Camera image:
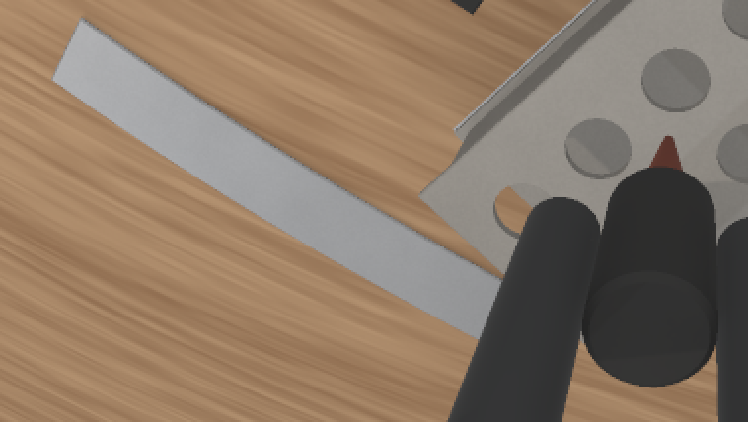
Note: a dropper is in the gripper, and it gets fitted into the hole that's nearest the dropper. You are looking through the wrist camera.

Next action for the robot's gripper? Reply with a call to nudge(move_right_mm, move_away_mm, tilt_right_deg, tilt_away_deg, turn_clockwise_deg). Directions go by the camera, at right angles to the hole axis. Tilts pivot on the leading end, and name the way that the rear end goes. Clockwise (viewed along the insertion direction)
nudge(0.3, -5.6, 0, 4, 0)
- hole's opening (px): (675, 81)
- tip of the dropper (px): (668, 140)
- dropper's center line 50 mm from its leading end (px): (657, 257)
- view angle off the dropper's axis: 19 deg
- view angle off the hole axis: 21 deg
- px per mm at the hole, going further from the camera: 4.8
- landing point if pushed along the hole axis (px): (672, 107)
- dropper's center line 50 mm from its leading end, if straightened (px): (654, 280)
